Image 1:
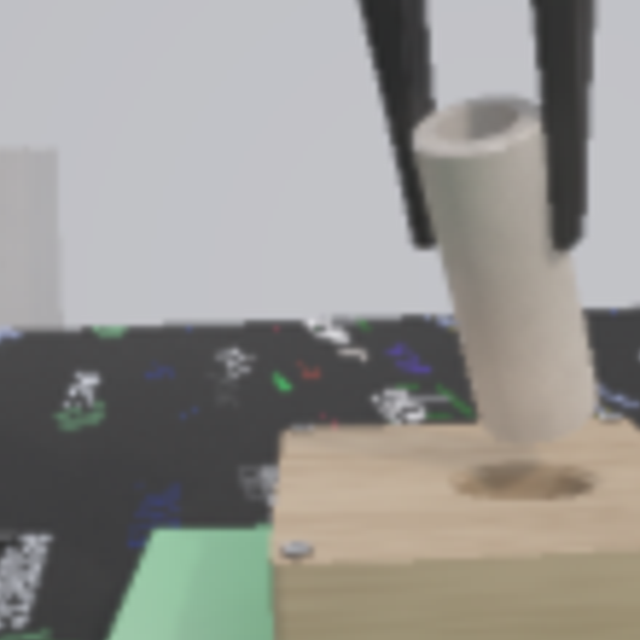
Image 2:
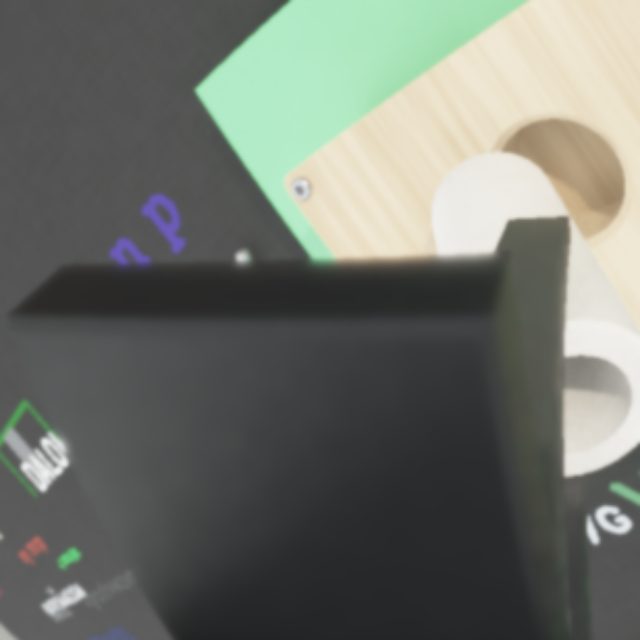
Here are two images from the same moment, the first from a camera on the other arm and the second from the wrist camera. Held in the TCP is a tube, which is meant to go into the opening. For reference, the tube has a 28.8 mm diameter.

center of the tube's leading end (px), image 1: (538, 406)
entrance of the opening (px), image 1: (524, 480)
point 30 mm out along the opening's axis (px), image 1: (523, 354)
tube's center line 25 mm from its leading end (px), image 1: (520, 320)
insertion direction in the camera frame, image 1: [0.01, 0.99, 0.10]
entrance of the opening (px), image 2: (557, 185)
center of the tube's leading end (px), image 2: (494, 212)
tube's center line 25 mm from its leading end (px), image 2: (512, 259)
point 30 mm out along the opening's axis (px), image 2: (521, 239)
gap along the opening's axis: 15.8 mm
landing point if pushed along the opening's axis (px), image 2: (515, 186)
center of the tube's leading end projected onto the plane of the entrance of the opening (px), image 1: (538, 470)
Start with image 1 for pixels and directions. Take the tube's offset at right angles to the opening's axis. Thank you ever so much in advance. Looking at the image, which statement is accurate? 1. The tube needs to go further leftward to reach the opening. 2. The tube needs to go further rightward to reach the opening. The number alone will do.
1
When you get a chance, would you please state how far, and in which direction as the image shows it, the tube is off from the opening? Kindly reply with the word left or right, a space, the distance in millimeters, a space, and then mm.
right 3.5 mm
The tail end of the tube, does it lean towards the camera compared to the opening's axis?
yes
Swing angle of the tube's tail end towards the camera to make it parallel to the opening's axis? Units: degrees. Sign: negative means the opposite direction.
-26
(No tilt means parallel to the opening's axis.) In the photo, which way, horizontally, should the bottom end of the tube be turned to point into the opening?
Left
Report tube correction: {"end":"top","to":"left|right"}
{"end":"top","to":"right"}
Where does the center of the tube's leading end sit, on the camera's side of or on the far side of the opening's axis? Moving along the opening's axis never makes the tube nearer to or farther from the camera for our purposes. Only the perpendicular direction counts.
far side
